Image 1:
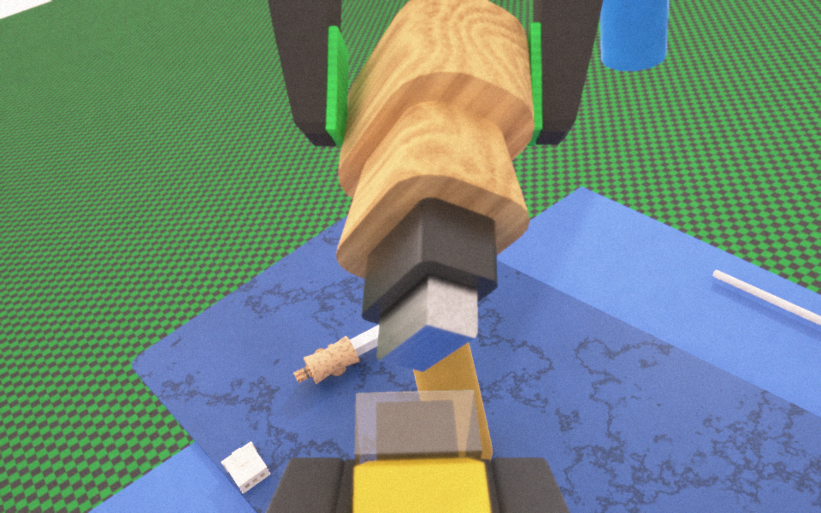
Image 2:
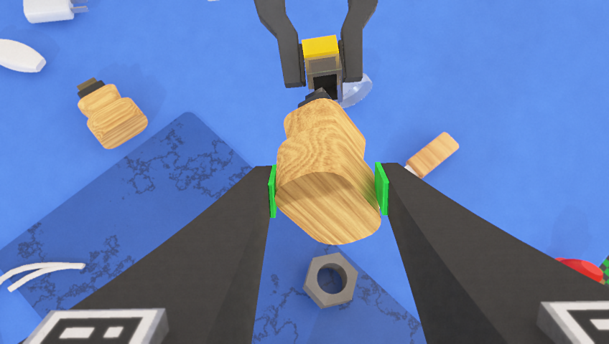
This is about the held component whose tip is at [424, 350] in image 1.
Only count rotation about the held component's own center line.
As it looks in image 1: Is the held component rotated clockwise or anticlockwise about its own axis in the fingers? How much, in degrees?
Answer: Clockwise, 32 degrees
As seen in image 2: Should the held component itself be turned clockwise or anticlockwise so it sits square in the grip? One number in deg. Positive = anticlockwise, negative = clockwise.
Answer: -32
